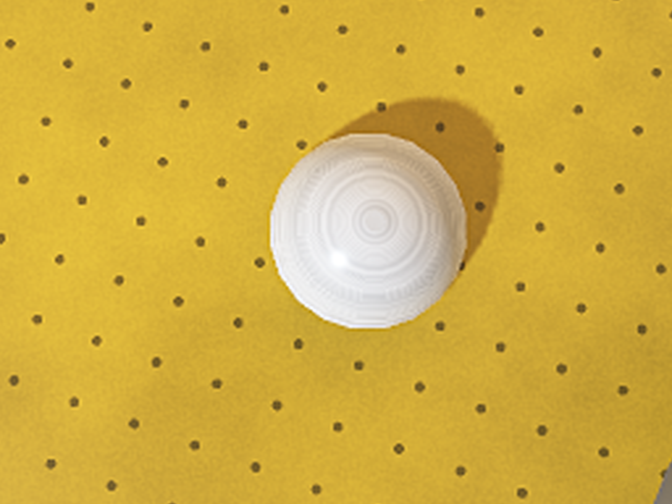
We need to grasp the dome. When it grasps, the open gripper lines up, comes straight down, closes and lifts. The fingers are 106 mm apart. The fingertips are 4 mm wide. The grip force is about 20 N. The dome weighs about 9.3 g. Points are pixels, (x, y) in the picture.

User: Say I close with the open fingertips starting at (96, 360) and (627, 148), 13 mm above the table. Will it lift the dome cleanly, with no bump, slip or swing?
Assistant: No
